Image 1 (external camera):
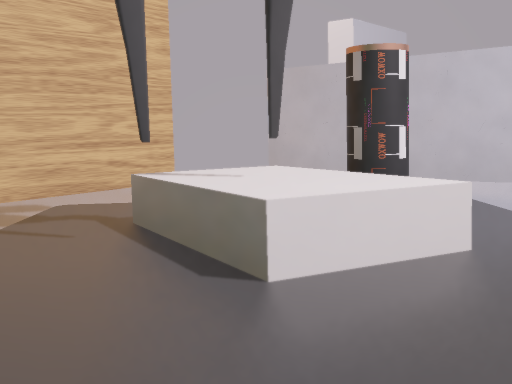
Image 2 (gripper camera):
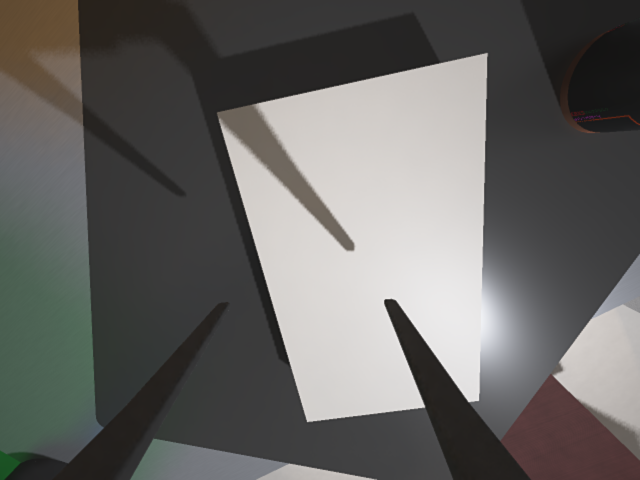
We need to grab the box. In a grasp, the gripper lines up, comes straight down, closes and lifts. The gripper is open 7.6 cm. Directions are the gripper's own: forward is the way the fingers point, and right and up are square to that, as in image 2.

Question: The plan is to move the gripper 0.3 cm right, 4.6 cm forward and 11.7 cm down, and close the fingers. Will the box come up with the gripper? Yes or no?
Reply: No

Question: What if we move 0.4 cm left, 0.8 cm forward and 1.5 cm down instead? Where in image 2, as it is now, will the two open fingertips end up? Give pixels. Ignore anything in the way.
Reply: (231, 319) and (370, 317)

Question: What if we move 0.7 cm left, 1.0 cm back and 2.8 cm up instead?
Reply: (196, 262) and (376, 258)

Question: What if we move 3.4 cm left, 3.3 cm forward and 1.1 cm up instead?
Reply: (190, 259) and (315, 256)
